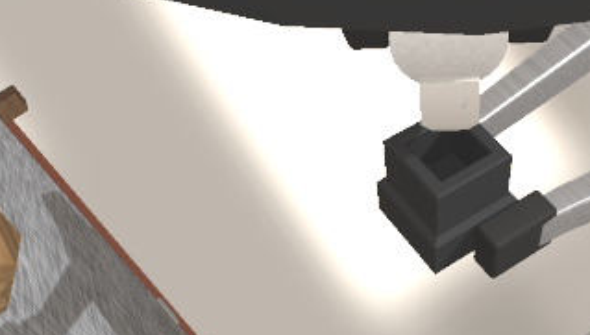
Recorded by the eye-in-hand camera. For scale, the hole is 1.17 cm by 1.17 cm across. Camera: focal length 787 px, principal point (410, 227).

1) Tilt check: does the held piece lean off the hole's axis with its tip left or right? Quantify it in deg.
2° right

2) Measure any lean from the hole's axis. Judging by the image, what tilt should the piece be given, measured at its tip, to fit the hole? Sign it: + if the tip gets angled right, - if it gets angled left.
-2°

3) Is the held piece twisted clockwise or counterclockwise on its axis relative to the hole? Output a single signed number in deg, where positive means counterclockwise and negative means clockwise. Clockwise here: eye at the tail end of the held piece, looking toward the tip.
-35

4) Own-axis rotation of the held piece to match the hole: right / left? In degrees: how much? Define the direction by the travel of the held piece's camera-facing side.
35° right

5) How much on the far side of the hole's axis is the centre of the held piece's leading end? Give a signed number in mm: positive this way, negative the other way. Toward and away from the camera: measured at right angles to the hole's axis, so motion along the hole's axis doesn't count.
2.0

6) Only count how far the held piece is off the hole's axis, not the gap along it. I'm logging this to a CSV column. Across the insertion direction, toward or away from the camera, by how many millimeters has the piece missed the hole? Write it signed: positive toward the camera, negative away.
-2.0

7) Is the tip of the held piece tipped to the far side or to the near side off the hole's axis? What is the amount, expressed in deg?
1° to the far side
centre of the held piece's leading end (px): (449, 117)
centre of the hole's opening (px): (447, 146)
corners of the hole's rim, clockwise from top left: (404, 141), (453, 115), (490, 151), (440, 180)
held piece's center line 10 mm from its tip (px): (448, 78)
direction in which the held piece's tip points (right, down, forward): [0.05, 0.56, 0.82]
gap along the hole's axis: 6.0 mm
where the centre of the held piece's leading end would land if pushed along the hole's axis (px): (449, 138)
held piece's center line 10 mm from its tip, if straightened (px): (450, 77)
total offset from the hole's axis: 2.0 mm
